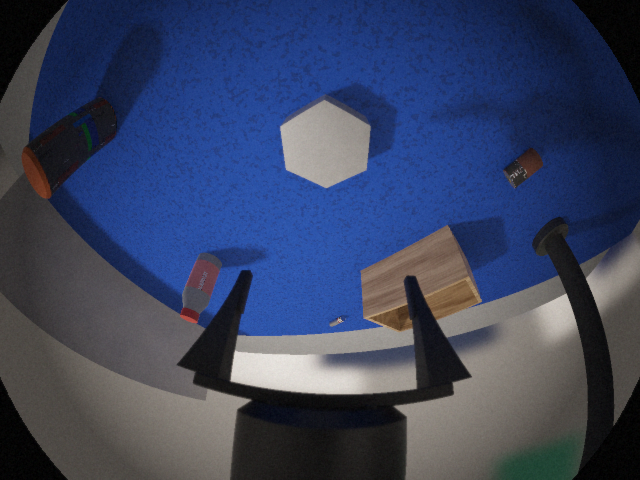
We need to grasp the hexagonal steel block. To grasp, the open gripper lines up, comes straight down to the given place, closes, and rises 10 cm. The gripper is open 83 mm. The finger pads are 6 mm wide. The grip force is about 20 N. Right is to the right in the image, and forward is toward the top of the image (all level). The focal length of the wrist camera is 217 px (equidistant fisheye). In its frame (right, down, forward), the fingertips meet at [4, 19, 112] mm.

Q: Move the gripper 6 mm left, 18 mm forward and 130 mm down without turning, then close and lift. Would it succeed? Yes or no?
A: Yes

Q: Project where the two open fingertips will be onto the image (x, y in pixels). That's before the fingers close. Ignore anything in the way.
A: [281, 142] and [370, 143]

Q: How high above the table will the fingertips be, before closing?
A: 5 mm

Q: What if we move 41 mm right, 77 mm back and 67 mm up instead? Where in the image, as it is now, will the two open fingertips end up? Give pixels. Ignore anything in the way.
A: [320, 406] and [427, 399]

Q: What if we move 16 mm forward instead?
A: [244, 254] and [414, 260]

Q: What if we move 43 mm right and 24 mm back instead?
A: [328, 297] and [449, 295]

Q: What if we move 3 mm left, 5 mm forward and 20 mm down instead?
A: [253, 239] and [396, 243]

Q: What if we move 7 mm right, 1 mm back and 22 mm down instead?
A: [272, 243] and [408, 247]

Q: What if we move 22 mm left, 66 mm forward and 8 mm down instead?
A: [175, 158] and [390, 149]

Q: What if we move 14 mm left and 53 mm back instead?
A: [252, 309] and [363, 315]

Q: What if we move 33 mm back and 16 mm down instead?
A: [268, 279] and [386, 283]
